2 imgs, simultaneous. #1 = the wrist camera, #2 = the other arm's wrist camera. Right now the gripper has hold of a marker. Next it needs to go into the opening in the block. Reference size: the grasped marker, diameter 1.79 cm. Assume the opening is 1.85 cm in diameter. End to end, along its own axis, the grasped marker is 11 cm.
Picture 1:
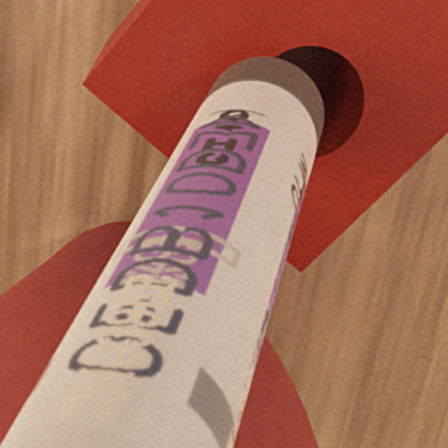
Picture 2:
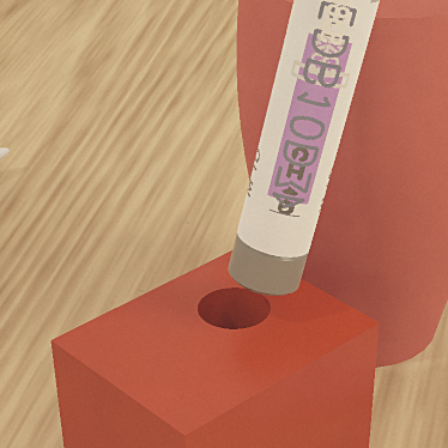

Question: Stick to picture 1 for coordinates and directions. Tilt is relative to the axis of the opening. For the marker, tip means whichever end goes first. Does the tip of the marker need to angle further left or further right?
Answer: Further left
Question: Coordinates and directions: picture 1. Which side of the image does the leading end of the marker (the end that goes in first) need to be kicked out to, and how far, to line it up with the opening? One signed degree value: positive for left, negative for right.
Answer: 12.3°
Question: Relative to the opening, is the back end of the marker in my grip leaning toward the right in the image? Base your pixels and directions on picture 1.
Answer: No
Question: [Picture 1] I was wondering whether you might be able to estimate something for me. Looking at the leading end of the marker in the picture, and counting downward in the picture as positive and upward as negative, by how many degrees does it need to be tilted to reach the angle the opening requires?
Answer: +8.3°
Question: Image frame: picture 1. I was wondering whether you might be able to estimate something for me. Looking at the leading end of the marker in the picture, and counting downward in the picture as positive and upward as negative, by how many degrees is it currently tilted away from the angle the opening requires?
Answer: -8.3°
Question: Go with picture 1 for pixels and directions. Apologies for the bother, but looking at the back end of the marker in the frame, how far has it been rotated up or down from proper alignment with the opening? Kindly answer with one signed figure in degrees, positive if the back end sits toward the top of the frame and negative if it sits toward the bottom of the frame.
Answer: -8.3°
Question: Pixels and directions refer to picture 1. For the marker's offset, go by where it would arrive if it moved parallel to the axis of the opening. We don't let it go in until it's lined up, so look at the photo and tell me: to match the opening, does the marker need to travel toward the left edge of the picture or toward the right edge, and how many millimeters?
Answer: Toward the right edge, 7.2 mm
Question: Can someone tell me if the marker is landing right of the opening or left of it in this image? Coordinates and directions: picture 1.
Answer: It's landing left of it.
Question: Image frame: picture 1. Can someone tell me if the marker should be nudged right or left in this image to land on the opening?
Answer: It should be nudged right.
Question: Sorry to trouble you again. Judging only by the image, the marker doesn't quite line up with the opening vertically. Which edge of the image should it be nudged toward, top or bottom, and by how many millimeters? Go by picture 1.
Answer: Bottom, 0.9 mm
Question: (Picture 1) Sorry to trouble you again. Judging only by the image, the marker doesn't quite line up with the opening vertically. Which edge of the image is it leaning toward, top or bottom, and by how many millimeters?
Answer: Top, 0.9 mm
